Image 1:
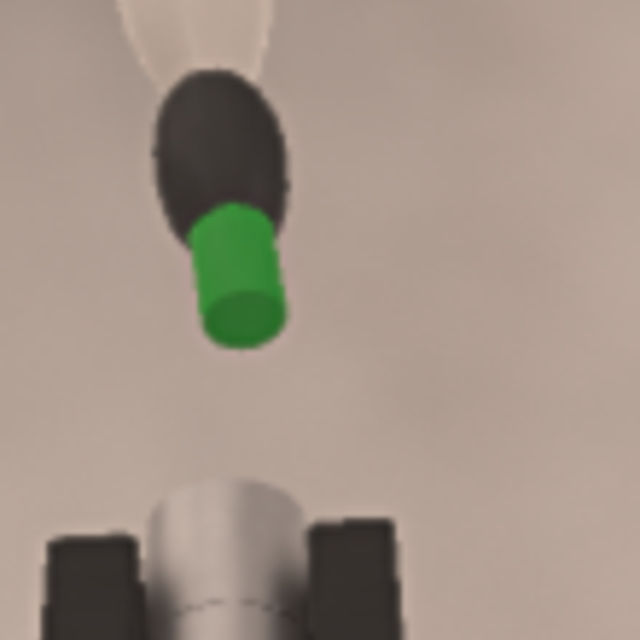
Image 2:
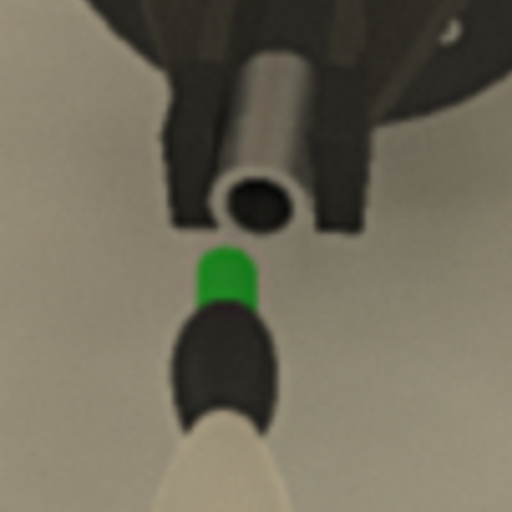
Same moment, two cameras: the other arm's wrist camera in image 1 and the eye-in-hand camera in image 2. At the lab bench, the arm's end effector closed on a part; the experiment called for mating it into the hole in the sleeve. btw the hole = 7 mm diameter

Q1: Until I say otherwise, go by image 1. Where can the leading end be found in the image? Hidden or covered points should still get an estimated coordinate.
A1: [245, 320]
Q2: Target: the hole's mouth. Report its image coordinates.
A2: [227, 529]
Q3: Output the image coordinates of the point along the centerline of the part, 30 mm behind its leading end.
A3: [204, 59]
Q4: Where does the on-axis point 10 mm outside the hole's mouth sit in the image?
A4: [227, 414]
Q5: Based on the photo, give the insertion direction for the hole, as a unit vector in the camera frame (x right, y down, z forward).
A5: [0.12, 0.67, -0.73]
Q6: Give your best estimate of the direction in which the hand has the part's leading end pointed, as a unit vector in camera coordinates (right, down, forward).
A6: [0.22, 0.65, -0.73]
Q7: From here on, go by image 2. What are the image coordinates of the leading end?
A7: [227, 269]
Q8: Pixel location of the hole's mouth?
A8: [259, 206]
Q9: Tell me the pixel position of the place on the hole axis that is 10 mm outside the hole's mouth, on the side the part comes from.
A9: [249, 260]
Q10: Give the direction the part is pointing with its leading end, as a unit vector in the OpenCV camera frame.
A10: [-0.12, -0.70, 0.71]
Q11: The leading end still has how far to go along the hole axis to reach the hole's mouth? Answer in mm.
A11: 16.0 mm
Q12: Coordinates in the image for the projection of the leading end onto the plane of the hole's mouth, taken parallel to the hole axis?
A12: [244, 182]
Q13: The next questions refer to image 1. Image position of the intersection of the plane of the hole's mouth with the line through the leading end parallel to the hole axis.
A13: [247, 499]
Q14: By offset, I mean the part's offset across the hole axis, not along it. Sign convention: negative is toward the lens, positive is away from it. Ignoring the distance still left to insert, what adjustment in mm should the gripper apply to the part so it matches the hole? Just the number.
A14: 3.0
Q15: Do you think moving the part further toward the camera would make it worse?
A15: Yes
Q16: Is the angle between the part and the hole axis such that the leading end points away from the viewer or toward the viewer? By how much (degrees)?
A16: Toward, 1°
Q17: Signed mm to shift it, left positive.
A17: 1.3 mm
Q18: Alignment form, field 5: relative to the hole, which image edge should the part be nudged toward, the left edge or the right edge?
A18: Left edge
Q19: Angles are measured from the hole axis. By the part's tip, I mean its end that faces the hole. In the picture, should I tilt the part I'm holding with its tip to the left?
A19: Yes
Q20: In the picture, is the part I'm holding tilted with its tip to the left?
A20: No
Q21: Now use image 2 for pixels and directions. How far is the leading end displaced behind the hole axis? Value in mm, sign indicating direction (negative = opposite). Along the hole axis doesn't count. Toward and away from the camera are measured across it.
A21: -2.6
